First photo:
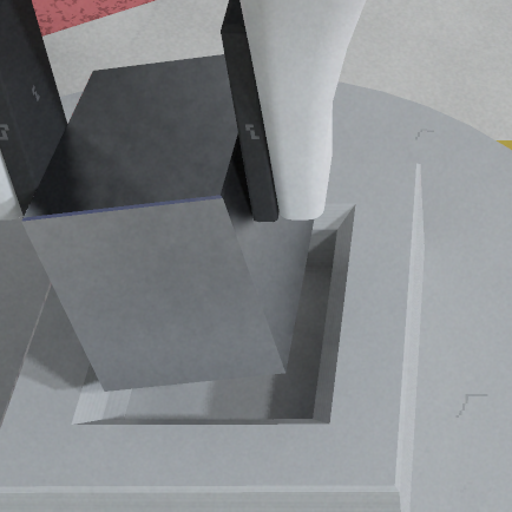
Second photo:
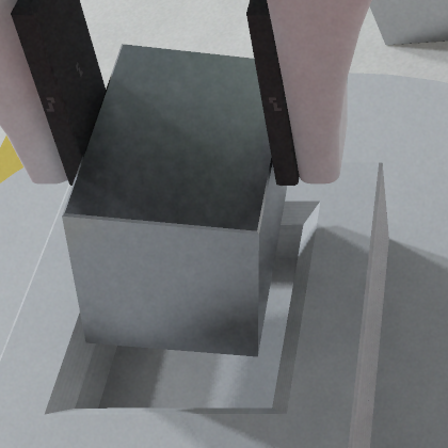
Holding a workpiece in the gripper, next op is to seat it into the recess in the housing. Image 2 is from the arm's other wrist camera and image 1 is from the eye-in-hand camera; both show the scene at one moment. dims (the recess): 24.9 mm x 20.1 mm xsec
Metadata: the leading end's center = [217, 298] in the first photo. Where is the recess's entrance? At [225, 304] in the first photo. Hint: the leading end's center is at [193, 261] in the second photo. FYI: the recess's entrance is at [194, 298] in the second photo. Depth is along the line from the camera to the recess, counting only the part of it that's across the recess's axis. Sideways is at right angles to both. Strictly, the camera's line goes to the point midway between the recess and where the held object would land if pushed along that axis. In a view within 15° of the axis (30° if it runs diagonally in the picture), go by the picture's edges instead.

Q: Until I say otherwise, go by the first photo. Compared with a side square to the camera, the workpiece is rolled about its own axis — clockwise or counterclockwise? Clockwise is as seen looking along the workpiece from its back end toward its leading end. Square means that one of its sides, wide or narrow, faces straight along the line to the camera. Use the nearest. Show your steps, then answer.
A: Across its leading end, its midline runs from [133, 307] to [302, 289]
Square to the camera, that would run from [132, 333] to [299, 265]
So it's rolled about 25° clockwise
Answer: clockwise
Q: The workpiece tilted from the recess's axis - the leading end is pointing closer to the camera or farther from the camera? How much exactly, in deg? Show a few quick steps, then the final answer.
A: If it were straight, the workpiece would be seen about 42° from end-on
It's seen about 50° from end-on
Its back end leans 50 - 42 = 8° farther from the camera, so its leading end points closer to the camera
Answer: closer, 8 deg
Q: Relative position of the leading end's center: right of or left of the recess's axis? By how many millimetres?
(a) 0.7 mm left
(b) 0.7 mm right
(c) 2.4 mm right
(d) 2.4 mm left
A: a
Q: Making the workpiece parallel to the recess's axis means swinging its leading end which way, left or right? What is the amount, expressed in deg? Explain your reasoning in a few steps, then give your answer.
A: Leading end at [217, 298]
20 mm back along its center line: [156, 140]
If it were straight, that would be at [185, 150]
The difference has a component of 26.9 px left
At about 11.57 px/mm, that's 26.9 / 11.57 = 2.3 mm
Its back end leans asin(2.3 / 20) = 7° that way, so its leading end points right
Answer: left, 7 deg
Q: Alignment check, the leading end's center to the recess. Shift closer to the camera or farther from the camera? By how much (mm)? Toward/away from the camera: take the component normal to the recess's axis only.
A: farther, 2.1 mm
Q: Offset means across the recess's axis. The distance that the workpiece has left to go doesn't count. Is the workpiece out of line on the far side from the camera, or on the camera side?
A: On the camera side, 2.1 mm.
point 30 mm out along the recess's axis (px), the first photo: [178, 78]
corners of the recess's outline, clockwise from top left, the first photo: [152, 216], [336, 216], [310, 406], [97, 406]
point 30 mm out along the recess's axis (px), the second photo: [140, 92]
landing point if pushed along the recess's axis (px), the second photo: [198, 282]
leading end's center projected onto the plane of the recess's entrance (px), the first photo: [222, 321]
